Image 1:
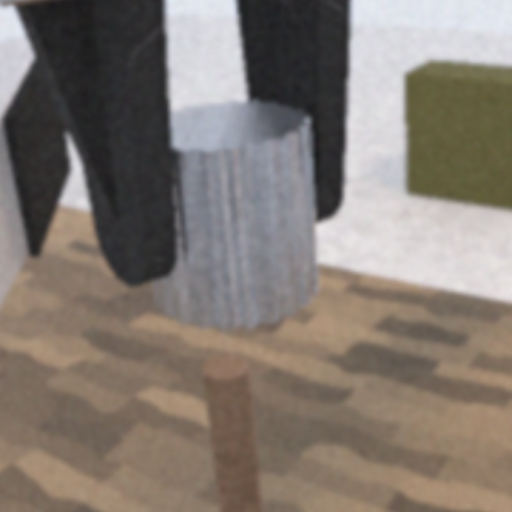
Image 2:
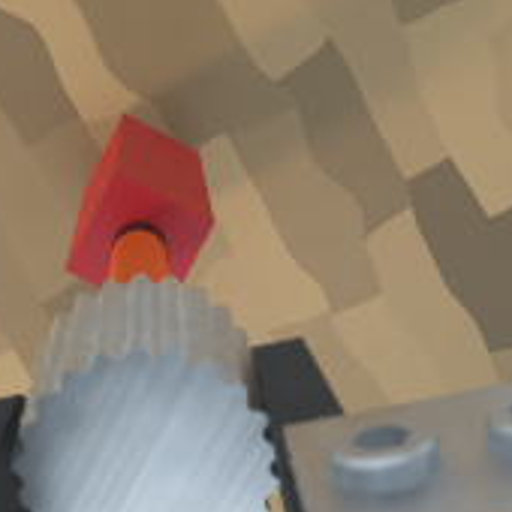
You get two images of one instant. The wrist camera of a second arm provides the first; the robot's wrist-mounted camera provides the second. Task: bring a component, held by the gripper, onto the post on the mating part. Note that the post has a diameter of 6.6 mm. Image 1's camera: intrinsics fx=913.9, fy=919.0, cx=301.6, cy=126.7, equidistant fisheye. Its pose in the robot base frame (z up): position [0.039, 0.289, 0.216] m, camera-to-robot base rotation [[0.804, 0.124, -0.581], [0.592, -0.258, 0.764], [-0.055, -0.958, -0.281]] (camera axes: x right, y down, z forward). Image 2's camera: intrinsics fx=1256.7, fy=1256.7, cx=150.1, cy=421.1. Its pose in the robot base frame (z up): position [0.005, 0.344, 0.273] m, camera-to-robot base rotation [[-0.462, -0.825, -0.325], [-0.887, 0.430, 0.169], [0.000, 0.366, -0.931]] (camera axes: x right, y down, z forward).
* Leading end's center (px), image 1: (236, 290)
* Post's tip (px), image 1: (225, 366)
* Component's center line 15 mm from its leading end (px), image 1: (225, 171)
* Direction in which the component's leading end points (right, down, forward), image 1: [0.06, 0.96, 0.28]
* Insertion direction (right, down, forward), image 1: [0.06, 0.96, 0.28]
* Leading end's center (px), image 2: (146, 381)
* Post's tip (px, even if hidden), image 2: (132, 429)
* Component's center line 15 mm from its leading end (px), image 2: (146, 446)
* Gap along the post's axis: 17.2 mm
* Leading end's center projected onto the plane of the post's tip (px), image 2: (147, 324)
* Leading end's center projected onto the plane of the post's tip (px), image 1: (247, 410)
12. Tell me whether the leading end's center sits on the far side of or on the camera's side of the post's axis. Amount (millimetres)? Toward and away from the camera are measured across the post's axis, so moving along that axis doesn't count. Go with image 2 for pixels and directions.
11.6 mm to the camera's side
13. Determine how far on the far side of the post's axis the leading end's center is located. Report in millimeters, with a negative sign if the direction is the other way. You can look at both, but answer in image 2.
-11.6
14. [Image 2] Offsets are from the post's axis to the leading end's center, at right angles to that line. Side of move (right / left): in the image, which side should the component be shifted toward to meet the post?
Left
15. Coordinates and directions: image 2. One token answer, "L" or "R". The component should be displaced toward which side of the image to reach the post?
L
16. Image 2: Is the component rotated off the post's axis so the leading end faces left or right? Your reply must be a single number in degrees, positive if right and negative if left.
0.0
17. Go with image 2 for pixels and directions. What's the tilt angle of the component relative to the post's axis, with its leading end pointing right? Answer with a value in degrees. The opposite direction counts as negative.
0.0
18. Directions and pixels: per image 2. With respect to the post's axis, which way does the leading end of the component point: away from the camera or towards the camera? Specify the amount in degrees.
0.0 degrees
